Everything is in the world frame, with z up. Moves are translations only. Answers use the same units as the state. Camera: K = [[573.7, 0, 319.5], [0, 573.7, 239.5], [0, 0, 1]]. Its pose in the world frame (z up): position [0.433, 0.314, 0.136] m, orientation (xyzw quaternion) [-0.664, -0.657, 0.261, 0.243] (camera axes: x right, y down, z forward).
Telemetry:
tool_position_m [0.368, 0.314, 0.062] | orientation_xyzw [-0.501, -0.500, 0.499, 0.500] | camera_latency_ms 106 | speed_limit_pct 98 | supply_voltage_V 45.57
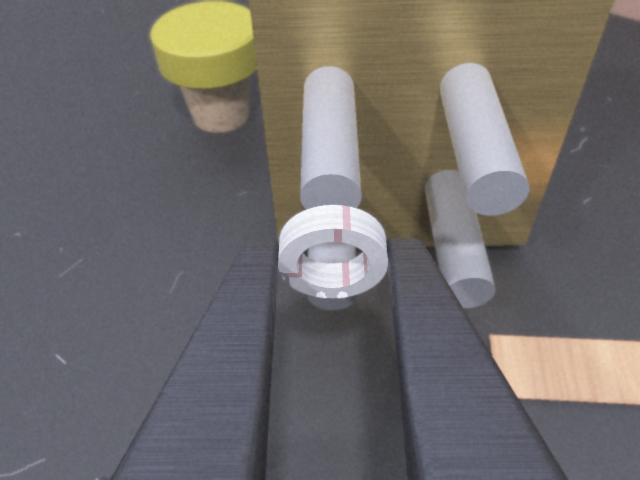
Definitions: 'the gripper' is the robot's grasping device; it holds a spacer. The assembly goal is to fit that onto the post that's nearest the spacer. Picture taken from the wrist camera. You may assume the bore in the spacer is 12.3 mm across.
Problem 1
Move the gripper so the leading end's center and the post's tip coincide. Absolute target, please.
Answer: [0.357, 0.314, 0.062]
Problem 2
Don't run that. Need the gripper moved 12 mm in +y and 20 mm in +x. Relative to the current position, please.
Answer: [0.020, 0.012, 0.000]
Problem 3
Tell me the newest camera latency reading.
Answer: 106 ms
